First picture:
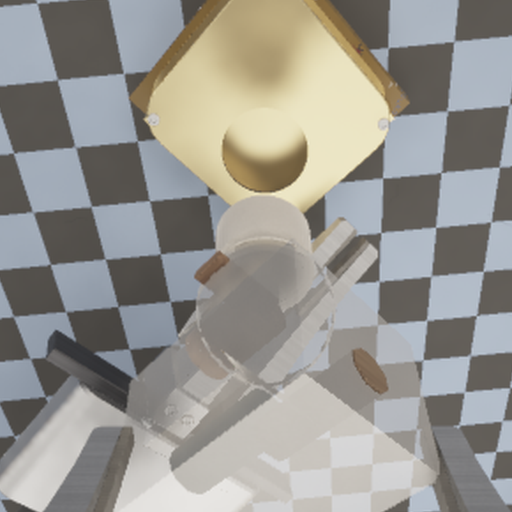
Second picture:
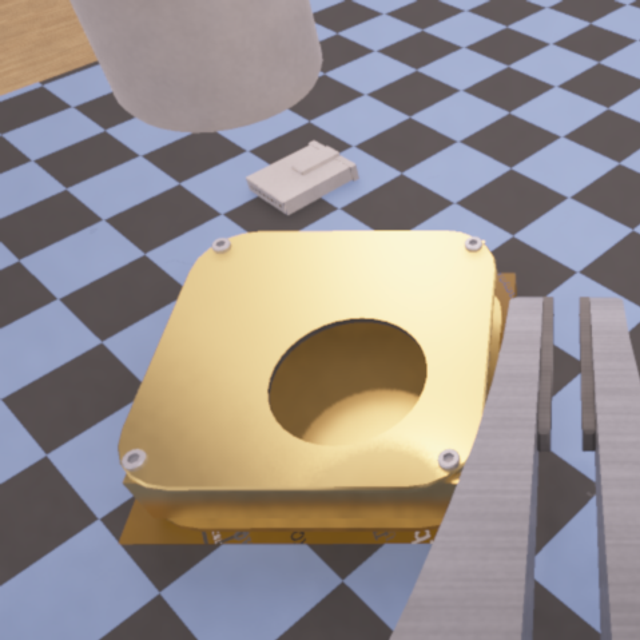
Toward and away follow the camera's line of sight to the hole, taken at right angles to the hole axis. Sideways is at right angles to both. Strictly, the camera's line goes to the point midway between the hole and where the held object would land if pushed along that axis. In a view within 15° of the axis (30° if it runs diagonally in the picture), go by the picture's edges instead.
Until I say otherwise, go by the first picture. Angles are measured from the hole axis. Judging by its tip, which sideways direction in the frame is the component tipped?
Left
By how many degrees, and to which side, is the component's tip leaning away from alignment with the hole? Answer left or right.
2 degrees, left
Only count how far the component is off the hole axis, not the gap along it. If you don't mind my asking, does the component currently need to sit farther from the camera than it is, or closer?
farther
